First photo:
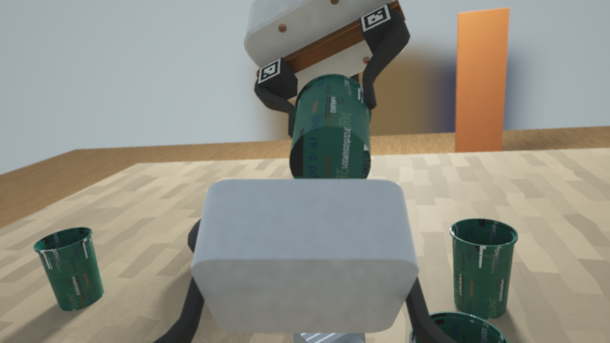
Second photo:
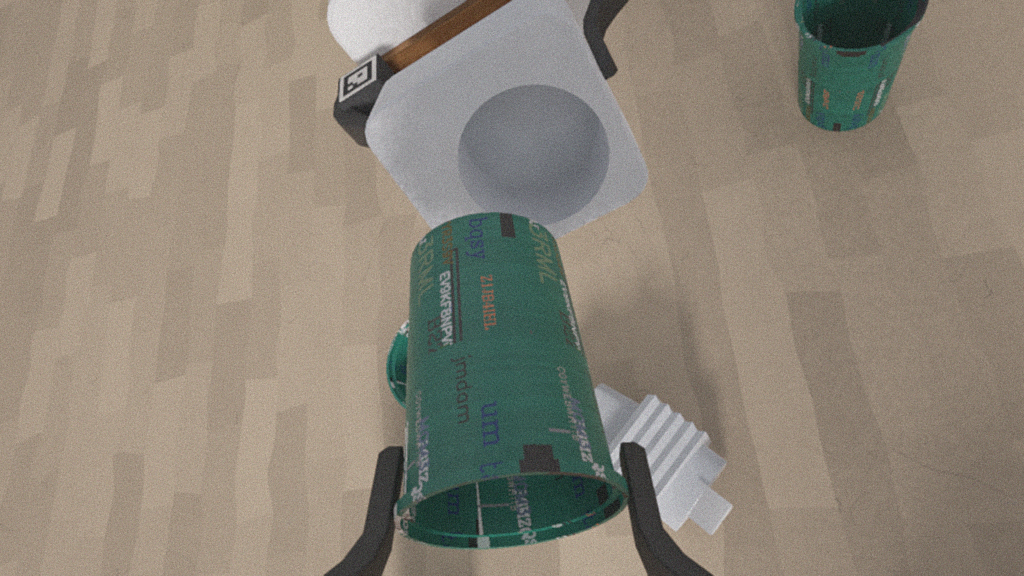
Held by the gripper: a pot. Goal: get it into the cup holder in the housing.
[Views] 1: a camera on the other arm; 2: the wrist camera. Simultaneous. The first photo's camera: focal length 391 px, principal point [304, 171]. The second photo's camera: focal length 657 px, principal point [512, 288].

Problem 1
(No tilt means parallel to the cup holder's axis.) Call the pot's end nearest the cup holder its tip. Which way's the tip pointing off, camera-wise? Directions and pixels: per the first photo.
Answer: Toward the camera.

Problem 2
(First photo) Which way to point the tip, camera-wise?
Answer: Away from the camera.

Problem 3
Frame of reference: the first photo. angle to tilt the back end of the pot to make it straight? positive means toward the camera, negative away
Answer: +19°

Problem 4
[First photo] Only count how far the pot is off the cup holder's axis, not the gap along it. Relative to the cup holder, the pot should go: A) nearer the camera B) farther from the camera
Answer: A

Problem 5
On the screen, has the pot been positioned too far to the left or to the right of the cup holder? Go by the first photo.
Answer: It has been positioned too far to the right.

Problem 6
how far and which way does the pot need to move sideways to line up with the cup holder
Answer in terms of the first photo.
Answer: 14.6 mm left

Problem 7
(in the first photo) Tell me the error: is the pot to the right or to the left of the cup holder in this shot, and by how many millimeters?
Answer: To the right, 14.6 millimeters

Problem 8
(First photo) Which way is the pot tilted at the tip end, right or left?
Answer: Left

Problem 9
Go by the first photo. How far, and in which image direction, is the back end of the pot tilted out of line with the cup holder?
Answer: 4° to the right

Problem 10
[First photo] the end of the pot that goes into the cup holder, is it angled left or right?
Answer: left
